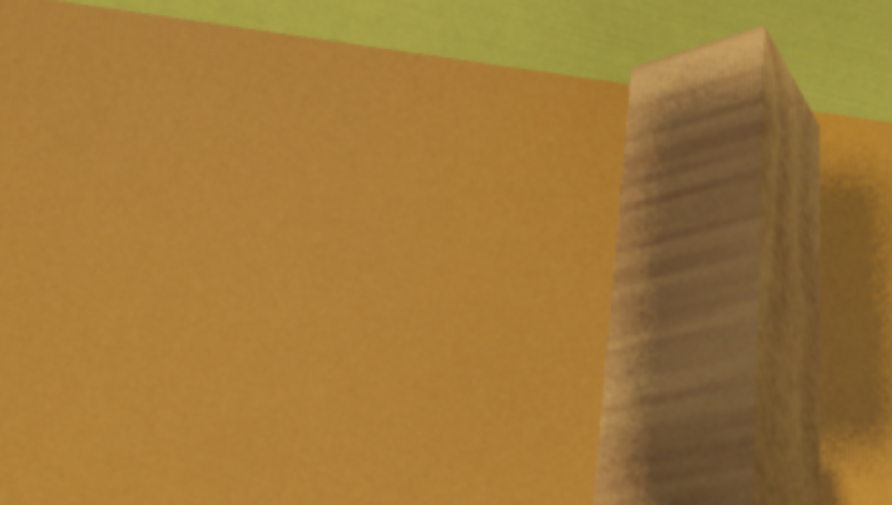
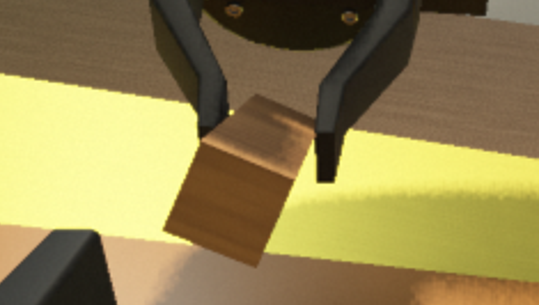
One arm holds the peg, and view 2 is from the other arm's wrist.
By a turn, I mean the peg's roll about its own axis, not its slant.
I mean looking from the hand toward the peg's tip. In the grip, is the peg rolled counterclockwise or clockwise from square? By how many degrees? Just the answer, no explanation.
21.4 degrees counterclockwise
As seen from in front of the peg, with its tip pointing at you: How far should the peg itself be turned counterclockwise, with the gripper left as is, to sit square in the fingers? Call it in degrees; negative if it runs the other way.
+21.4
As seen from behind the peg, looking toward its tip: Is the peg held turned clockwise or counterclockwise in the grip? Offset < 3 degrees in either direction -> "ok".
Counterclockwise
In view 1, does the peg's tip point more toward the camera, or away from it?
Away
